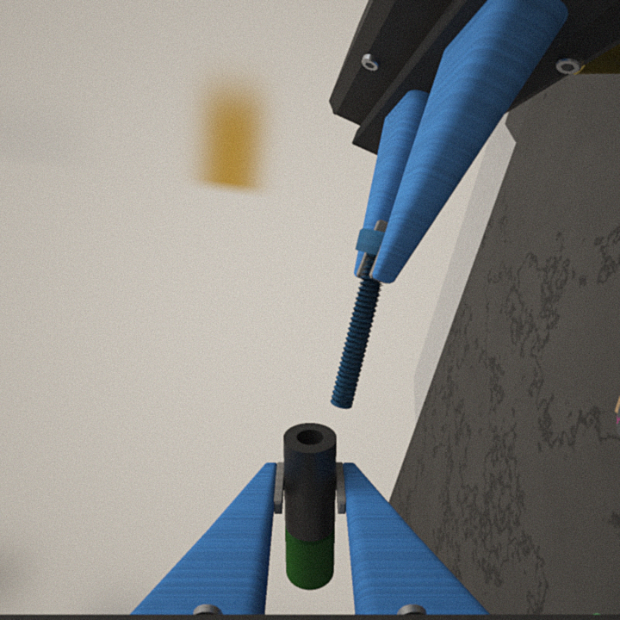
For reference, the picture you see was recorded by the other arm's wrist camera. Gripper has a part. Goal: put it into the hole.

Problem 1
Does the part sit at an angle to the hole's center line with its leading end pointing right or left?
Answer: Left
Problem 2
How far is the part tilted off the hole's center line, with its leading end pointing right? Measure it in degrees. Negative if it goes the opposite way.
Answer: -12
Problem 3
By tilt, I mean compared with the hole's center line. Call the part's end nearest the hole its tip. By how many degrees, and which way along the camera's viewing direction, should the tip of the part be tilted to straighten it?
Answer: 8° away from the camera
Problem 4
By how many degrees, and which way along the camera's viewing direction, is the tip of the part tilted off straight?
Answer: 8° toward the camera
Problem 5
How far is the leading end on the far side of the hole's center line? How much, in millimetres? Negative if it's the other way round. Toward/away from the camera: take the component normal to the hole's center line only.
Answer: -4.0
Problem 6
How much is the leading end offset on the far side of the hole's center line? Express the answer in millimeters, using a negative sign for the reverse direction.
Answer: -4.0
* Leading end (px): (340, 404)
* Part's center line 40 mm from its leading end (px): (379, 250)
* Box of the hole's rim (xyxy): [296, 429, 323, 444]
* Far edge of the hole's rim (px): (310, 429)
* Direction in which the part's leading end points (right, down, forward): [-0.22, 0.96, 0.17]
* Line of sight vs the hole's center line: 57°
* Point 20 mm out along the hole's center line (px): (309, 369)
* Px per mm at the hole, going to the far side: 2.1
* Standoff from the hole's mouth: 12.2 mm
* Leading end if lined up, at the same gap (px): (309, 396)
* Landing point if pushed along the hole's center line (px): (340, 446)
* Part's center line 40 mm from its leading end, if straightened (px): (344, 248)
